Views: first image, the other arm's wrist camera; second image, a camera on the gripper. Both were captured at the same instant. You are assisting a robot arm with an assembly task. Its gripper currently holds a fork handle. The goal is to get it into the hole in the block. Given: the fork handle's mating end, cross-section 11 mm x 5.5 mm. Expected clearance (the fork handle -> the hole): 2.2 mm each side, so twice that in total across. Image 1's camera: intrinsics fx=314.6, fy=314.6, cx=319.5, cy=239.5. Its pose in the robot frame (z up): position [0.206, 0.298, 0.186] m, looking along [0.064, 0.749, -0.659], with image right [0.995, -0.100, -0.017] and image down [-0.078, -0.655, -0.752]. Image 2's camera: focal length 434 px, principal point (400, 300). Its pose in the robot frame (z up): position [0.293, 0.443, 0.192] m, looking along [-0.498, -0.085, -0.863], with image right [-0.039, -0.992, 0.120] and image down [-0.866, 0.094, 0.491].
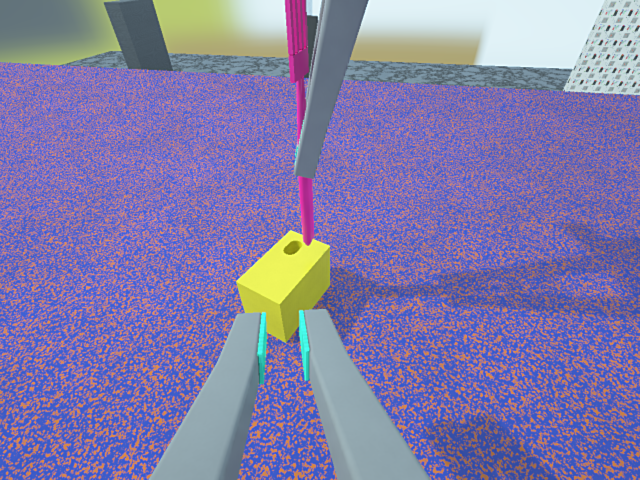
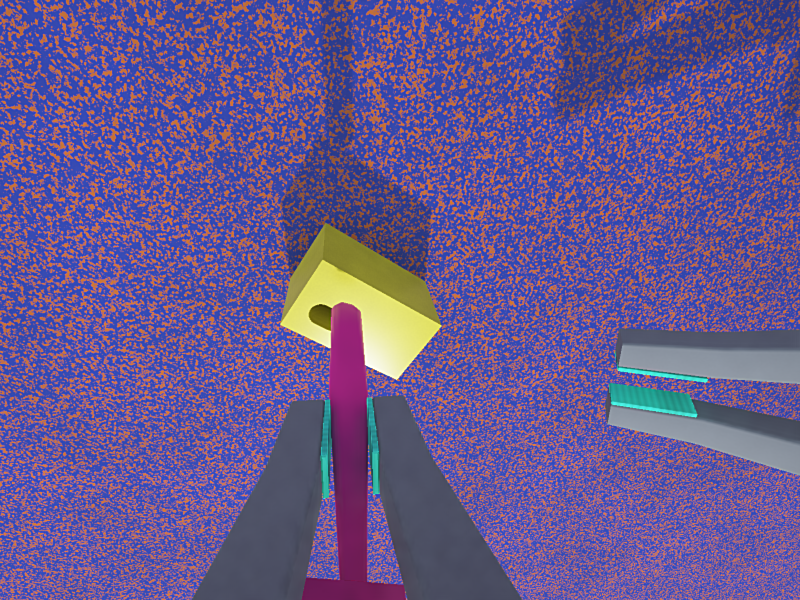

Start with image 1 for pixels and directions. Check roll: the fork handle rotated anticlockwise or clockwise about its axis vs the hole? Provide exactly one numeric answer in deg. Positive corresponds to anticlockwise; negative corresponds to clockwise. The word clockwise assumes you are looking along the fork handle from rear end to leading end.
15

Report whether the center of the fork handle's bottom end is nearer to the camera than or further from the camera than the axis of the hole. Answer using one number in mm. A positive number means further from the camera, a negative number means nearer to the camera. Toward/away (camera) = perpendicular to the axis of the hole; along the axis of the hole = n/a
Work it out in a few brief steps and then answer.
Image 1: leading end at (308, 242), hole at (292, 247)
Image 2: leading end at (346, 306), hole at (327, 317)
Let g be the gap along the axis, d the offset away from image 1's camera, and s the offset to the right in image 1
s ≈ 10.8 mm
In image 1 it looks 2.2 mm out along the axis: 0.74 g + 0.67 d - 0.02 s = 2.2
In image 2 it looks 6.8 mm across the axis (right is positive): -0.99 d - 0.16 s = 6.8
Solving: g = 11.1 mm, d = -8.6 mm
So: -8.6

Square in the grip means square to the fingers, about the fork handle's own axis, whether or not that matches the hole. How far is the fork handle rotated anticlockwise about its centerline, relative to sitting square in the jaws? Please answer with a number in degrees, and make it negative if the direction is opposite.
-18
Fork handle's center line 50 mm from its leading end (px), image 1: (305, 172)
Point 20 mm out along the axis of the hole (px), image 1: (290, 224)
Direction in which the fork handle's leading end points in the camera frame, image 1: [0.02, 0.75, 0.66]
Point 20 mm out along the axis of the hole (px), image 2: (325, 346)
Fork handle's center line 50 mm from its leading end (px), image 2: (348, 400)
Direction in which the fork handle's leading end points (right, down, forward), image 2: [-0.12, -0.49, 0.86]
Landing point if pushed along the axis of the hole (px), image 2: (345, 292)
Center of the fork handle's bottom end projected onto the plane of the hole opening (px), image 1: (309, 254)

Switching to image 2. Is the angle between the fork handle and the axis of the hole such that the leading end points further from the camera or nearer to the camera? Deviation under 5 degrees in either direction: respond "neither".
neither
